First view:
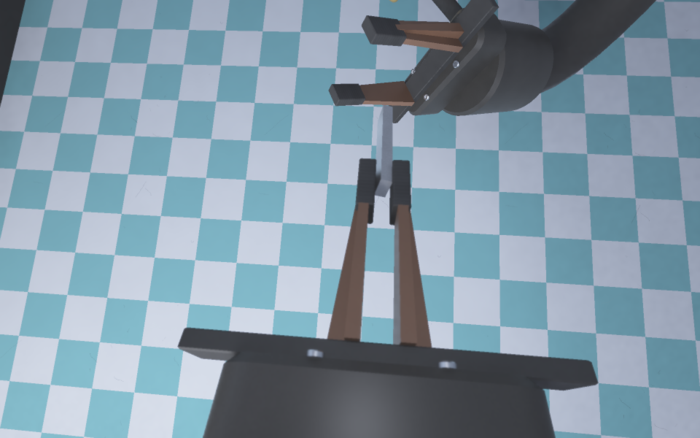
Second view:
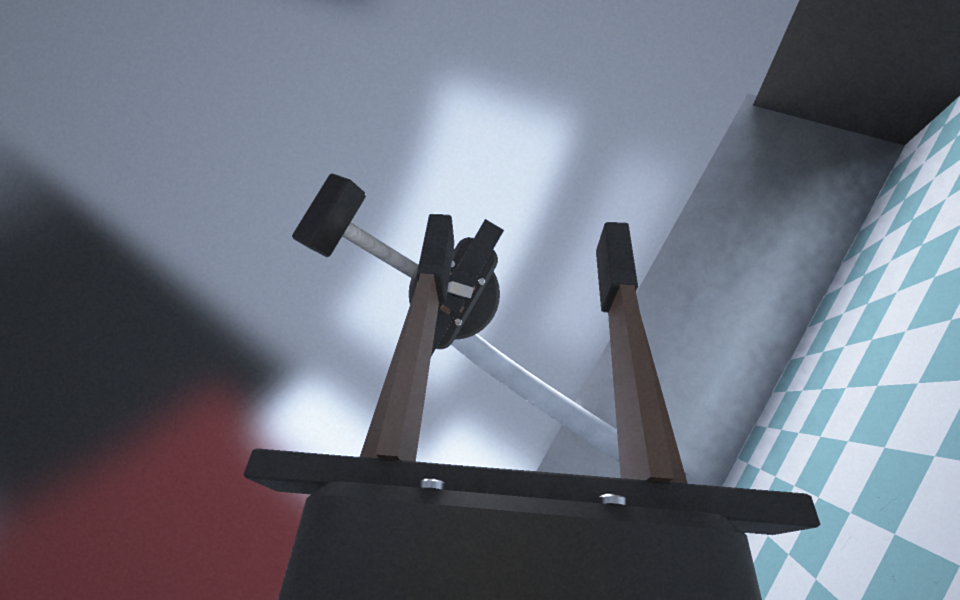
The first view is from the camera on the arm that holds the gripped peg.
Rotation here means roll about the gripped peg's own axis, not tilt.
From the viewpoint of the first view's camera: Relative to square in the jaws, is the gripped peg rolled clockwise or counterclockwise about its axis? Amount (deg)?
13° clockwise
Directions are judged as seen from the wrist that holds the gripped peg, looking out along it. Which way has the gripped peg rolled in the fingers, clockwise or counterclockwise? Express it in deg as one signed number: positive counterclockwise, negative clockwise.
-13
